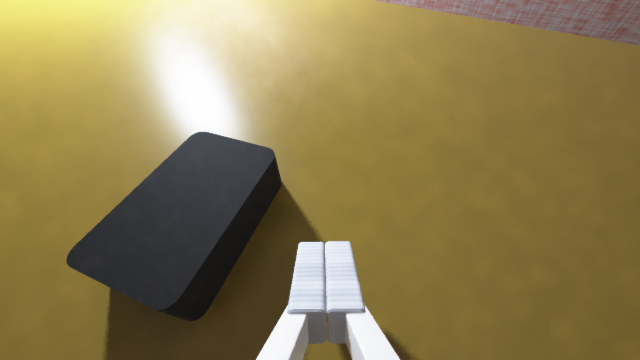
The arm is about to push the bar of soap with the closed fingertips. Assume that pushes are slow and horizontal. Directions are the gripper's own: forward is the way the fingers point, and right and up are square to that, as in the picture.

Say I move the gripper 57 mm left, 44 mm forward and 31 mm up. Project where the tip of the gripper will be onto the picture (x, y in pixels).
(224, 165)

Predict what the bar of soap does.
It slides, and turns counterclockwise by about 30° (seen from above).
